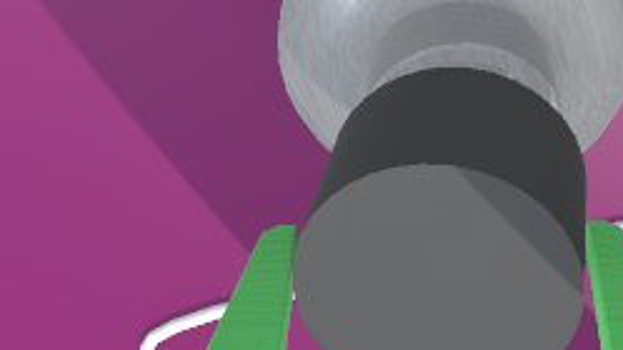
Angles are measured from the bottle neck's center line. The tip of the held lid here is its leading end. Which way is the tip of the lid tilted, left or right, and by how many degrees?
Right, 6 degrees
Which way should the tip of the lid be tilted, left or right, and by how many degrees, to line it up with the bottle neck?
Left, 6 degrees
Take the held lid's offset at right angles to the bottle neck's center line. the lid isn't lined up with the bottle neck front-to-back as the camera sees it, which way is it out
back, away from the camera
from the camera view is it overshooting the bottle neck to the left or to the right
to the left
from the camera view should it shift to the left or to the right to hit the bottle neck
to the right
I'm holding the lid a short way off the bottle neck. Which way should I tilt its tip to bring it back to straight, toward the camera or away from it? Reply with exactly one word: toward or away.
toward
